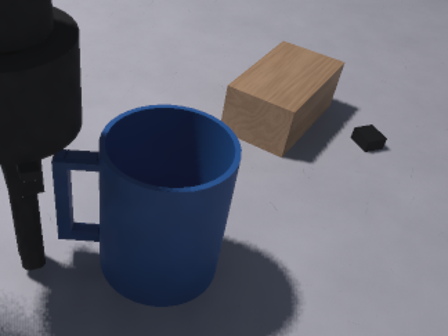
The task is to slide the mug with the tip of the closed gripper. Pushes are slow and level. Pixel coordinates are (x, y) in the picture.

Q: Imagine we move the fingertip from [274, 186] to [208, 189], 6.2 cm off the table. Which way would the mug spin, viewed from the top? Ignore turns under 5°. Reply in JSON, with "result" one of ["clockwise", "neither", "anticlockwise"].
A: {"result": "neither"}
